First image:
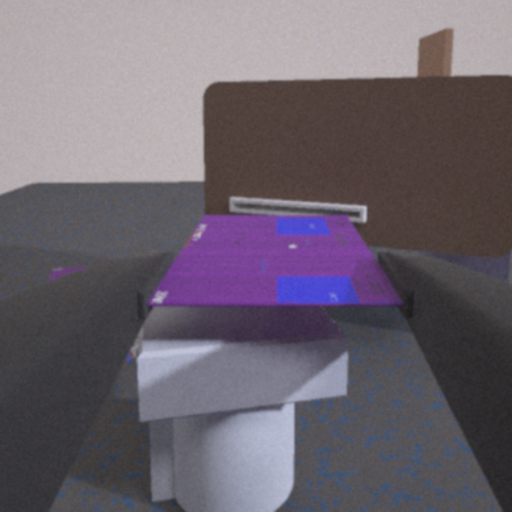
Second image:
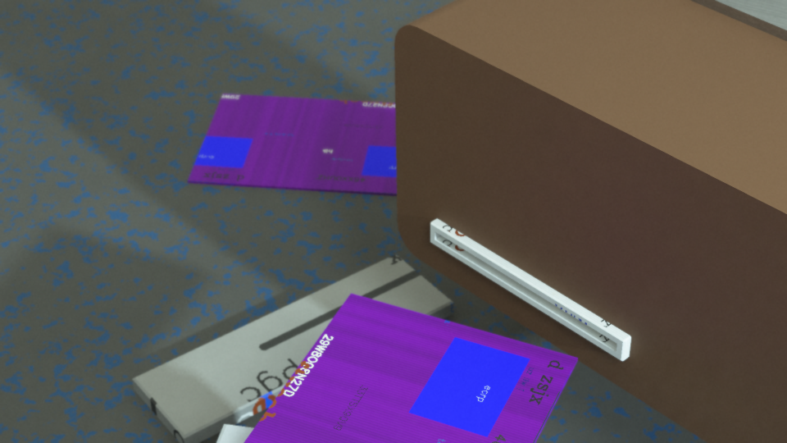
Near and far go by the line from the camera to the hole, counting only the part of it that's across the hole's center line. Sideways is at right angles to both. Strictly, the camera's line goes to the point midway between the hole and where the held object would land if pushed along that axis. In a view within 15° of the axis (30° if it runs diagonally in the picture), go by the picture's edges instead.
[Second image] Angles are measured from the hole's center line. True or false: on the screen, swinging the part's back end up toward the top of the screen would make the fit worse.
False
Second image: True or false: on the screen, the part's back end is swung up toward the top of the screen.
False
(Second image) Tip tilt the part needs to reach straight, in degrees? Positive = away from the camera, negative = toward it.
-13°
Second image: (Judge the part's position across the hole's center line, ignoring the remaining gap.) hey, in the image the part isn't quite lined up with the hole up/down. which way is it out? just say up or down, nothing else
up
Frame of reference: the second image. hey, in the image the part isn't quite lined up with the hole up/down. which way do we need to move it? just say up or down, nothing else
down
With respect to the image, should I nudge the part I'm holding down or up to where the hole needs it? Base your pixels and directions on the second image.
down
